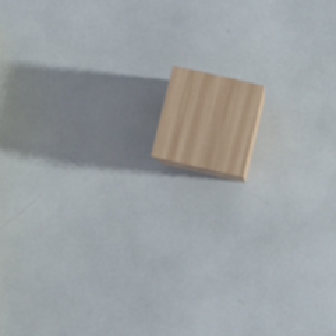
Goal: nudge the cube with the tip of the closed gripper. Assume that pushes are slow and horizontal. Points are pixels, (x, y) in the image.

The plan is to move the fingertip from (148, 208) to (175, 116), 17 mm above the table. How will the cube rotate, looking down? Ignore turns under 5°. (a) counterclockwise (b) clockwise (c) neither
b
